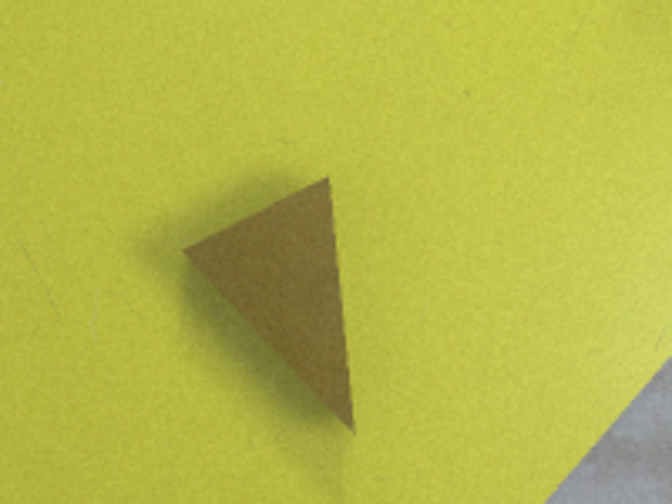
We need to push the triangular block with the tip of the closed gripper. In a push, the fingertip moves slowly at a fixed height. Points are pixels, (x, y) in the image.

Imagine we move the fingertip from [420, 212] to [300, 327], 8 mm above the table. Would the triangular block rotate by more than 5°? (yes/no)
yes
